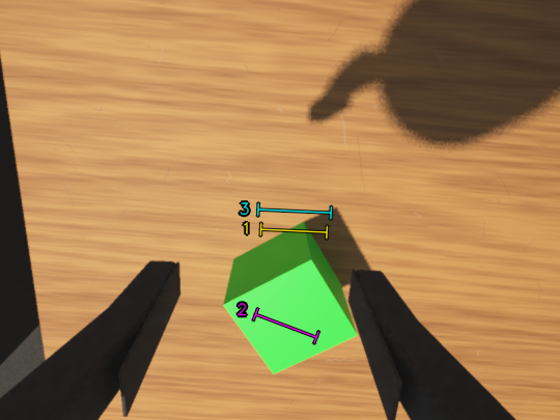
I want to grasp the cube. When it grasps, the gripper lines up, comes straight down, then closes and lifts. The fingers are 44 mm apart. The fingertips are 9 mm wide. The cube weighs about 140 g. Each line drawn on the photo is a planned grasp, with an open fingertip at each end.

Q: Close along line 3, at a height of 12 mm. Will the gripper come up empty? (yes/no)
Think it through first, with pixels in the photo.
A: Open fingertips: (258, 209) and (330, 212)
Way in: clear.
Between the pads: nothing. They close 6 mm to the side of it.
Answer: yes
